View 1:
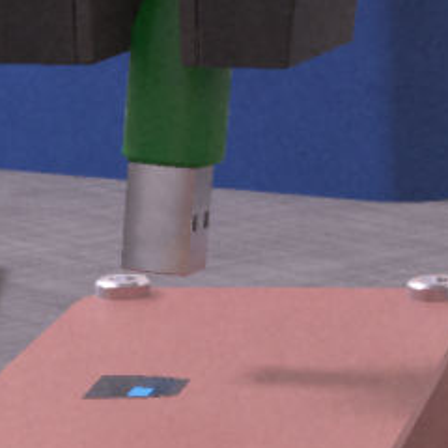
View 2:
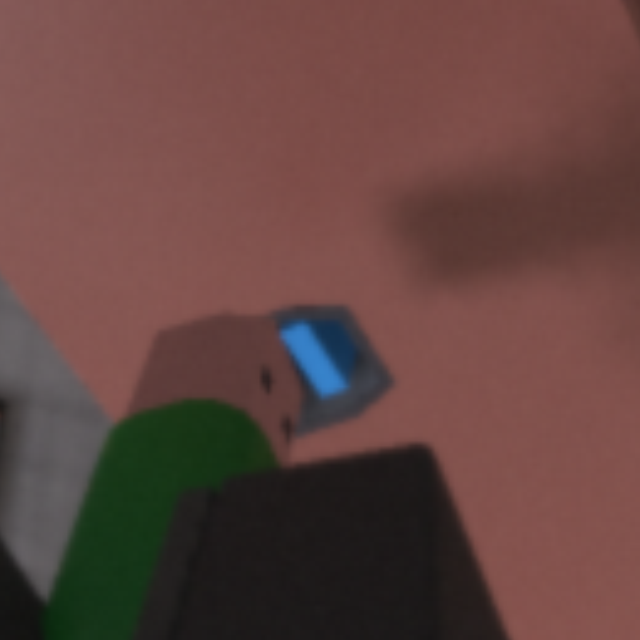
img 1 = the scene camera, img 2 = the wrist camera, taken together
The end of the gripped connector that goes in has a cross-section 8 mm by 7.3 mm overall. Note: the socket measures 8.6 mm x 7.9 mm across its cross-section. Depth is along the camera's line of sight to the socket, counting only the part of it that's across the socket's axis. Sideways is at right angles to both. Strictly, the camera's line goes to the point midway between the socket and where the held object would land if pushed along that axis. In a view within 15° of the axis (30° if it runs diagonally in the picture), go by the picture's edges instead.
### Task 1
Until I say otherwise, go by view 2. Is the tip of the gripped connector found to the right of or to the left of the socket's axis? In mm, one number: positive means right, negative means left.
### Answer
-5.0
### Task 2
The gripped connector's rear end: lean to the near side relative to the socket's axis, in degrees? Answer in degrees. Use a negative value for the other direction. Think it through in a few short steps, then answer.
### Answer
If it were straight, the gripped connector would be seen about 40° from end-on
It's seen about 34° from end-on
Its rear end leans 40 - 34 = 6° to the near side, so its tip points to the far side
=> +6
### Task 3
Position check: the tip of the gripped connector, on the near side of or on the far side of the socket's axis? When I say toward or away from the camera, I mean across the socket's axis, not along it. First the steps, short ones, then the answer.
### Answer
View 2: tip at (234, 366), socket at (311, 367)
View 1: tip at (165, 269), socket at (138, 387)
Let g be the gap along the axis, d the offset away from view 2's camera, and s the offset to the right in view 2
s ≈ -5.0 mm
In view 2 it looks 1.3 mm out along the axis: 0.63 g + 0.78 d + 0.03 s = 1.3
In view 1 it looks 12.8 mm out along the axis: 0.97 g - 0.12 d - 0.19 s = 12.8
Solving: g = 11.3 mm, d = -7.3 mm
=> Near side
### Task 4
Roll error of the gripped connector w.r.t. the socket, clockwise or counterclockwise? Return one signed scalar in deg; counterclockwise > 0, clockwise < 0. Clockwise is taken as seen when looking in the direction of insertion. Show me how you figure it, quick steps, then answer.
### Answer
Across its tip, its midline runs from (182, 380) to (289, 352)
Matched to the socket, that would run from (186, 388) to (284, 344)
So it's rolled about 10° clockwise
=> -10
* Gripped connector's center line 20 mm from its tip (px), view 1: (178, 87)
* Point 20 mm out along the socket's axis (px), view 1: (131, 204)
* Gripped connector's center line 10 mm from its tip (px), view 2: (208, 461)
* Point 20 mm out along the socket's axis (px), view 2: (257, 565)
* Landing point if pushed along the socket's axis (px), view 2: (270, 267)
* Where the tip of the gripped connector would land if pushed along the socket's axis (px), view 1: (168, 369)
